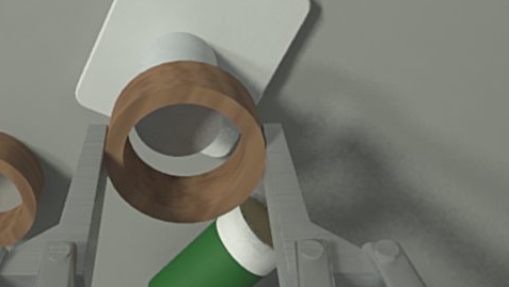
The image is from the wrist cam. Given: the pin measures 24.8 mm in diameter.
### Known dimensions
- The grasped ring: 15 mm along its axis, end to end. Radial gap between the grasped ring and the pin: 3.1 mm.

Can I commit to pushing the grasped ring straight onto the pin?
Yes. It's lined up and straight, so guide it straight on.

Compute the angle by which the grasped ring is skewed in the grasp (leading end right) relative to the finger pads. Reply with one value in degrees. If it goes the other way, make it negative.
0

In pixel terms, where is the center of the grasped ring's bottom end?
(185, 127)

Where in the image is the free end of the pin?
(177, 118)

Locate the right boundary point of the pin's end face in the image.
(222, 118)

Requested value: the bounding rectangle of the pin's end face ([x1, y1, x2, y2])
[132, 77, 222, 156]

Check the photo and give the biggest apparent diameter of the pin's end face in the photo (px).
90 px

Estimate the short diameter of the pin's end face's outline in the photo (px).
78 px

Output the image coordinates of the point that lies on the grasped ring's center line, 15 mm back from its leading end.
(185, 157)

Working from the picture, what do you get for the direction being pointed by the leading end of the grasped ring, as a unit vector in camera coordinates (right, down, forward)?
[-0.01, -0.43, 0.90]

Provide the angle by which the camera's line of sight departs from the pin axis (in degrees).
29 deg

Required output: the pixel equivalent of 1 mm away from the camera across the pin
3.2

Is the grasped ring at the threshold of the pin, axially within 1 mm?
No

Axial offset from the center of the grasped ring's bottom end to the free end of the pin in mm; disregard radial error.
4.3 mm

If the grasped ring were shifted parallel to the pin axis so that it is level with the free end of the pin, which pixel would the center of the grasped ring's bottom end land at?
(185, 120)

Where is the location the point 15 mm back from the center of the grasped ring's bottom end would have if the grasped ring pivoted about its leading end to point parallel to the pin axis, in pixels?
(185, 157)
